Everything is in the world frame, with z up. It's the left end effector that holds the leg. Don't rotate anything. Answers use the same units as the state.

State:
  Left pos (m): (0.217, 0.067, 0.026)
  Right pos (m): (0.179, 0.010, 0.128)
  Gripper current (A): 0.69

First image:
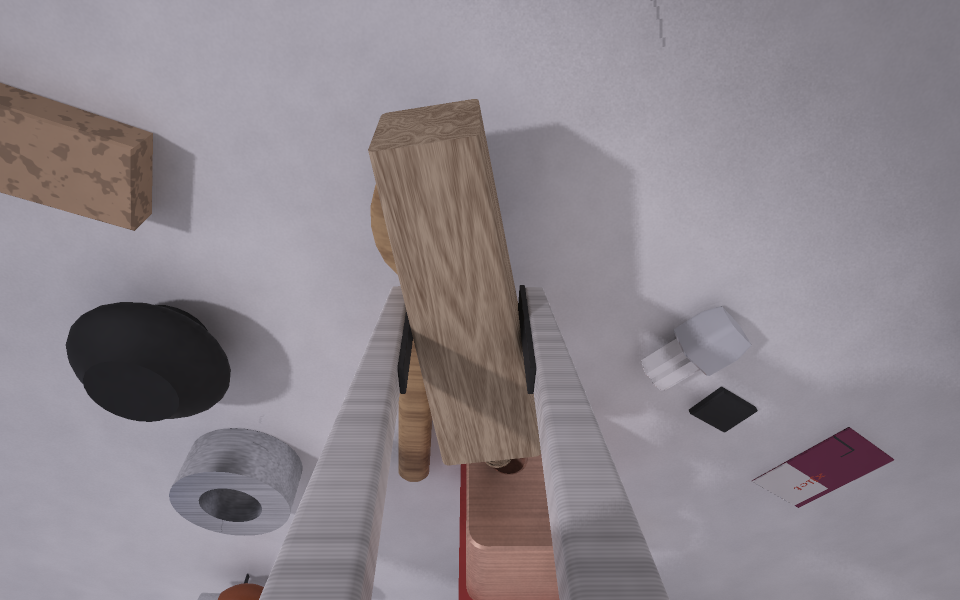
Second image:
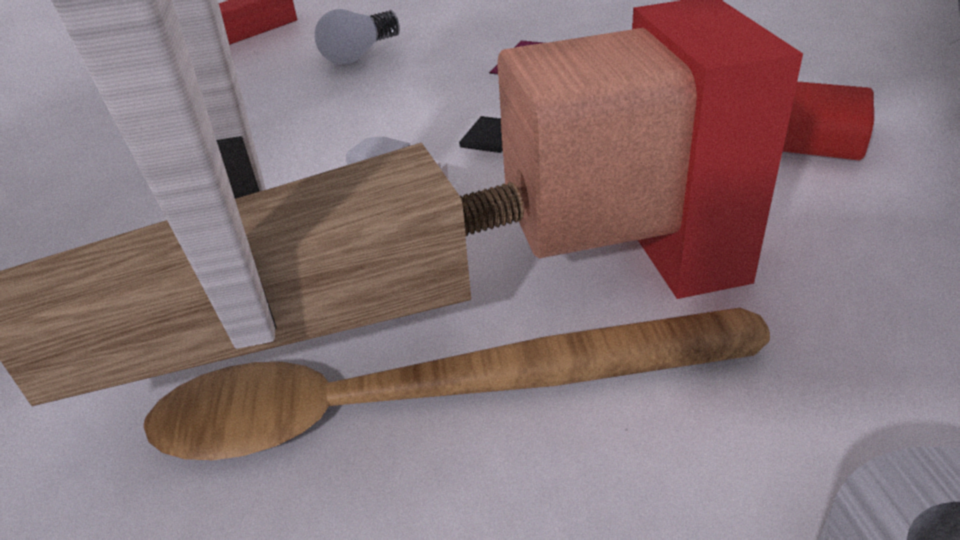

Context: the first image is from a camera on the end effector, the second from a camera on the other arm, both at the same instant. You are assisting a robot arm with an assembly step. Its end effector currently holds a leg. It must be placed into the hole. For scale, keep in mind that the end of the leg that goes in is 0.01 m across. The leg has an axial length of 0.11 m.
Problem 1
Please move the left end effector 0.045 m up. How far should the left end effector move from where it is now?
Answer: (0.000, 0.000, 0.045)
